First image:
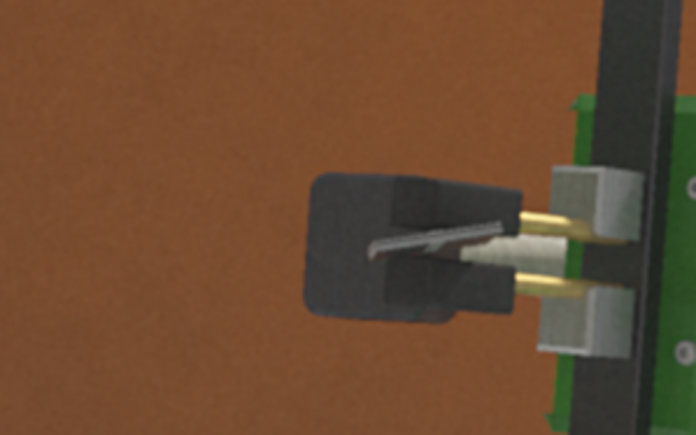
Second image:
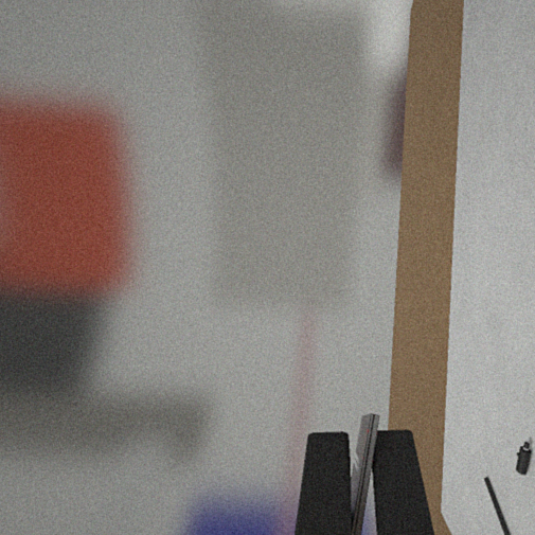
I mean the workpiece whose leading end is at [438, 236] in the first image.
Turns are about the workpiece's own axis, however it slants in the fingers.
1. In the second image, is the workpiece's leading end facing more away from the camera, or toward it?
Away
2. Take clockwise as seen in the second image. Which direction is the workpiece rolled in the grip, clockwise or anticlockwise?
Clockwise
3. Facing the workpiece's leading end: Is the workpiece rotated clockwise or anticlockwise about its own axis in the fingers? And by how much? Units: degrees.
Anticlockwise, 14°
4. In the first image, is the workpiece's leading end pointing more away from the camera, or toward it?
Toward
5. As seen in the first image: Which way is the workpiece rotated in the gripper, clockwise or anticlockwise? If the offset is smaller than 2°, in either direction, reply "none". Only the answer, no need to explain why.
Anticlockwise
